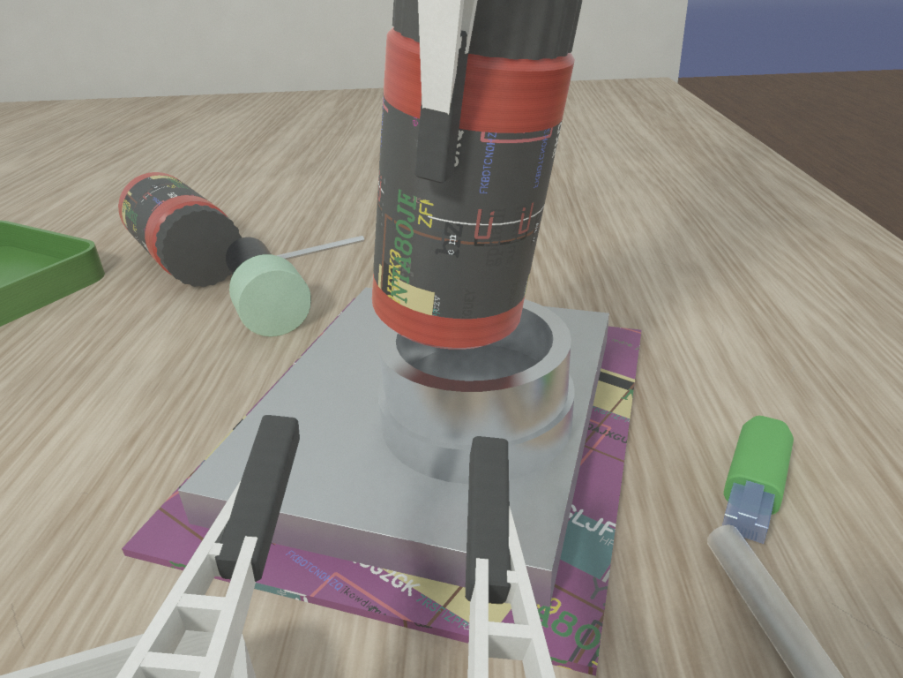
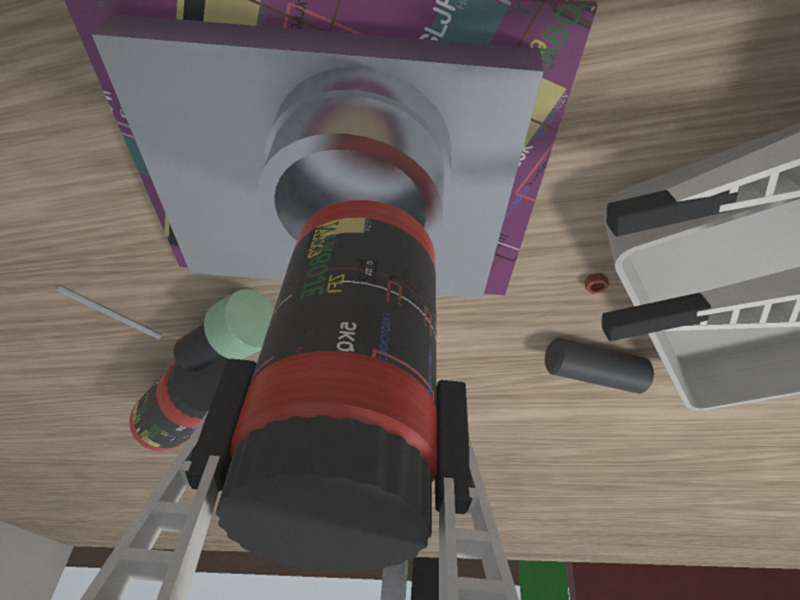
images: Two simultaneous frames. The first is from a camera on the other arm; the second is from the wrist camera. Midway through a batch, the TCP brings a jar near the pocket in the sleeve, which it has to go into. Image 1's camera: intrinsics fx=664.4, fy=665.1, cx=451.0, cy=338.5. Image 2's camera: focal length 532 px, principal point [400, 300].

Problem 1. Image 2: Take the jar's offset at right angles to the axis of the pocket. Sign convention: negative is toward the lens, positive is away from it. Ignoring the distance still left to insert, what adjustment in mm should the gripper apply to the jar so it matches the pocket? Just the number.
-5
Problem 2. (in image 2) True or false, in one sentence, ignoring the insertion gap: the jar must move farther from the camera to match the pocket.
False, it must not move farther from the camera.
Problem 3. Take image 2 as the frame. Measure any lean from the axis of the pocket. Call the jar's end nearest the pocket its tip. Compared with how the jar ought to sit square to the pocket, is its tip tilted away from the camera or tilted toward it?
Away from the camera
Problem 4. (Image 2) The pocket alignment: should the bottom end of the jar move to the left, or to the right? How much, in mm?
Left, 7 mm
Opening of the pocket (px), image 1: [474, 336]
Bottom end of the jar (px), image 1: [446, 309]
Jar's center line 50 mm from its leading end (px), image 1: [468, 143]
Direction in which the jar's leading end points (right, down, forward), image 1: [-0.12, 0.81, 0.57]
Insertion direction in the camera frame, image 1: [0.04, 0.86, 0.51]
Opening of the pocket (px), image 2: [350, 213]
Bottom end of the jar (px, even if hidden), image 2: [366, 256]
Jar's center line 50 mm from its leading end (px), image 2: [347, 380]
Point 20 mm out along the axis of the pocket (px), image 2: [341, 259]
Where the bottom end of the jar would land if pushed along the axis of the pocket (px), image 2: [370, 229]
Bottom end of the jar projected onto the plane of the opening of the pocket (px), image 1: [448, 344]
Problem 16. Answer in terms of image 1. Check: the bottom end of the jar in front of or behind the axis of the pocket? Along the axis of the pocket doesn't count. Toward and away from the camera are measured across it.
In front
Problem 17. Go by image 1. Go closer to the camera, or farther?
Farther.
